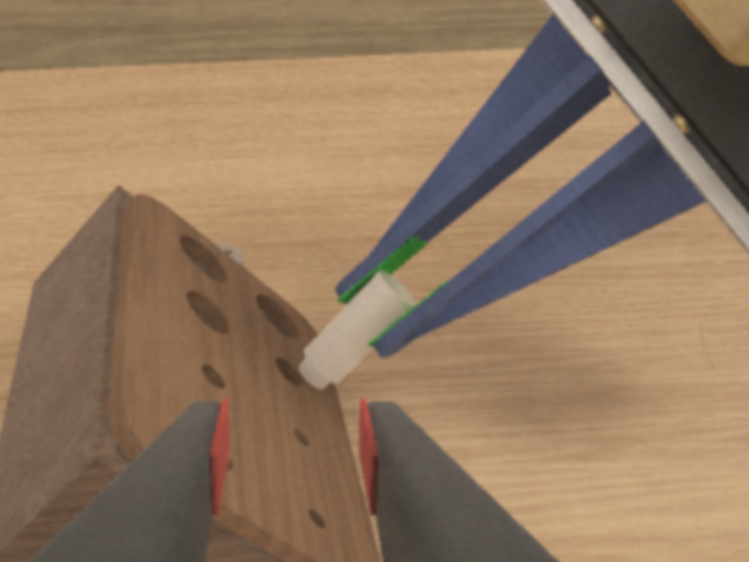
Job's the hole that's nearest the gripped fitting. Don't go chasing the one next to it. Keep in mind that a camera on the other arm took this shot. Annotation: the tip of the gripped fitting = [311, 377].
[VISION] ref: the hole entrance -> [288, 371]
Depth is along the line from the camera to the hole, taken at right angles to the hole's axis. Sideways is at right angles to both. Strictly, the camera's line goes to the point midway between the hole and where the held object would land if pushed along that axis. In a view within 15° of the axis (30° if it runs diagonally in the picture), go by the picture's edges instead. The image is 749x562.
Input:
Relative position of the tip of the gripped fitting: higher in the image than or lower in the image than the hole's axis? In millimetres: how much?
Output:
Lower, 6.1 mm

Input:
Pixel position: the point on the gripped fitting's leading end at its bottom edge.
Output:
[322, 388]

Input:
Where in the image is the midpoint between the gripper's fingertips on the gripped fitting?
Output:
[360, 324]

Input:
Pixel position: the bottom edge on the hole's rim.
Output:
[301, 386]

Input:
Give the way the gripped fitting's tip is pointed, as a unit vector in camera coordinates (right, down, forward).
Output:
[-0.65, 0.65, 0.40]

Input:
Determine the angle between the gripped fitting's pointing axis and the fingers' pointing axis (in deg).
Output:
6°

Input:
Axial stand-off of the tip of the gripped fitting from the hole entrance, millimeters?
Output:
3.1 mm

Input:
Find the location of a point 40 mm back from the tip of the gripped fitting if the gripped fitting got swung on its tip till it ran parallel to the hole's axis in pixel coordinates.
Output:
[403, 294]

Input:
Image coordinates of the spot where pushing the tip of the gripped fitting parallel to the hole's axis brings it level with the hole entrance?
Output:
[304, 383]

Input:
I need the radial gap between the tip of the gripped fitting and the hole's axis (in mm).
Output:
7.0 mm

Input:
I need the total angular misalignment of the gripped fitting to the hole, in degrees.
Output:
3°
